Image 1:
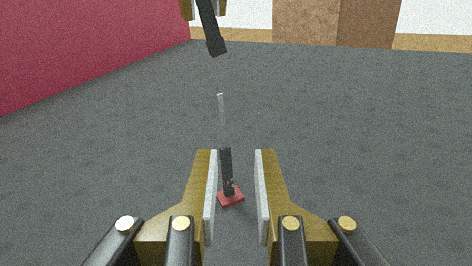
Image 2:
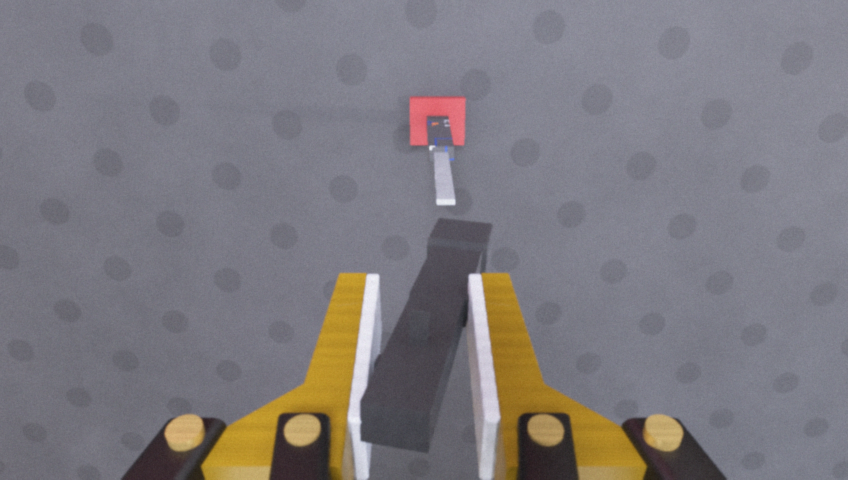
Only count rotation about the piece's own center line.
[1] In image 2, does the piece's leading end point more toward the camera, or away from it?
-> Away

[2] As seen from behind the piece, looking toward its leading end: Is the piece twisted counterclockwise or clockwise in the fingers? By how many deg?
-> 2° clockwise

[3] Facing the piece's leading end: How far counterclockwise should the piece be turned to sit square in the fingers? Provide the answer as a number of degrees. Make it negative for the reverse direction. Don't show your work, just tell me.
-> -2
